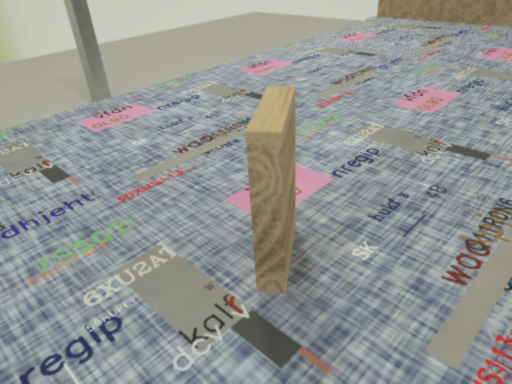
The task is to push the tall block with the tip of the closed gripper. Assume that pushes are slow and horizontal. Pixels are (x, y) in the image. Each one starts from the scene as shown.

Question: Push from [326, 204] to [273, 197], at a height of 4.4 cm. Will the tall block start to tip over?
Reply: Yes

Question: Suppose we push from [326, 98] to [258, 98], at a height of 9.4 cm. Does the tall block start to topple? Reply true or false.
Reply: true
